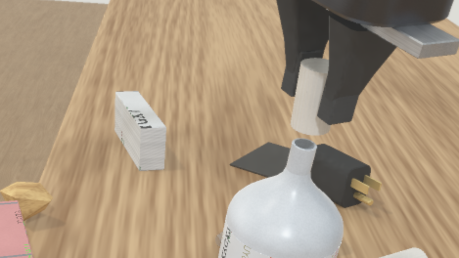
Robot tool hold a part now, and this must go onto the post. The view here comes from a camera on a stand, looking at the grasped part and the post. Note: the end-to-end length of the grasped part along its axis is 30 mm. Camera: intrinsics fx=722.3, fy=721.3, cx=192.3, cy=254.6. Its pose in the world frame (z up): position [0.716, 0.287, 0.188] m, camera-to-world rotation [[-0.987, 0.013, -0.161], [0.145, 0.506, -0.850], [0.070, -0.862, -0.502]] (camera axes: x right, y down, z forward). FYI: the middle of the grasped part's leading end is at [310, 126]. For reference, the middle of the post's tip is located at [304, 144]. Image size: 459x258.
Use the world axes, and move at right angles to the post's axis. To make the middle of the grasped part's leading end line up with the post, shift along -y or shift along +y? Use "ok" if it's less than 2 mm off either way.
ok

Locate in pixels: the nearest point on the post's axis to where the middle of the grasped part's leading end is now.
[308, 127]

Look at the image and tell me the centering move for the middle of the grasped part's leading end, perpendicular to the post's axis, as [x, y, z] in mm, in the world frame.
[1.0, 1.2, -0.1]

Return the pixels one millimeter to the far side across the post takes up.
1.0

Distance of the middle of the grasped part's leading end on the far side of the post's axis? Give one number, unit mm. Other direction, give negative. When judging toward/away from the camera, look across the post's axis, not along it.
+1

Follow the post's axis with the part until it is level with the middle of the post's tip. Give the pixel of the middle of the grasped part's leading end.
[305, 142]

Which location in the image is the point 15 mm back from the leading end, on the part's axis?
[315, 96]

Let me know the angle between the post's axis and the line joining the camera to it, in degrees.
63

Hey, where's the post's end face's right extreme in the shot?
[316, 146]

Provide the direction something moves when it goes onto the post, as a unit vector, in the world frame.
[0.04, -0.13, -0.99]

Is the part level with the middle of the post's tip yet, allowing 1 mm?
no

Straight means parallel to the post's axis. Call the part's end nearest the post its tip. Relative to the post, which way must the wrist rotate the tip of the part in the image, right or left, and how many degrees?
Left, 3 degrees

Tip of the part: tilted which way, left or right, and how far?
3° to the right

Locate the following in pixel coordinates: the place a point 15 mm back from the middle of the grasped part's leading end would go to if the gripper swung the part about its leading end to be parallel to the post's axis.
[317, 97]

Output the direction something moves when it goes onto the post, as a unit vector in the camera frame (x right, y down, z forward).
[-0.13, 0.79, 0.60]

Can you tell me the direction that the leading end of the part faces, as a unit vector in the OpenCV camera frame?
[-0.08, 0.81, 0.58]

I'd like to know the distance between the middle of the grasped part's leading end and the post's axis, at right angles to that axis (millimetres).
2
